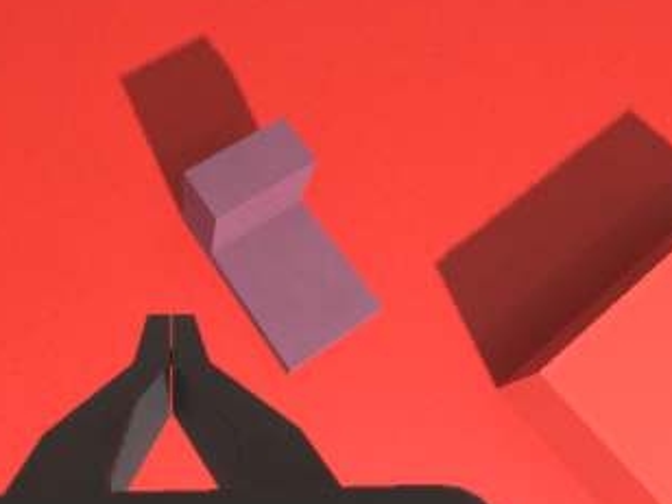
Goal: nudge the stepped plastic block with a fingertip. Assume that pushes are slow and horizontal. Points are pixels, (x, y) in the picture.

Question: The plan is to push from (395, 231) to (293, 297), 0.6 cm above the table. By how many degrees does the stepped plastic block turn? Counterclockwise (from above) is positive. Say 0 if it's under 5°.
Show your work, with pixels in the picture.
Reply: In the picture, it goes mostly left.
The center of mass is at (261, 223). Projected to the push's height, it's at (258, 233).
The push's line passes below the center of mass.
Pushing left, below the center of mass, turns it clockwise.
Answer: -38
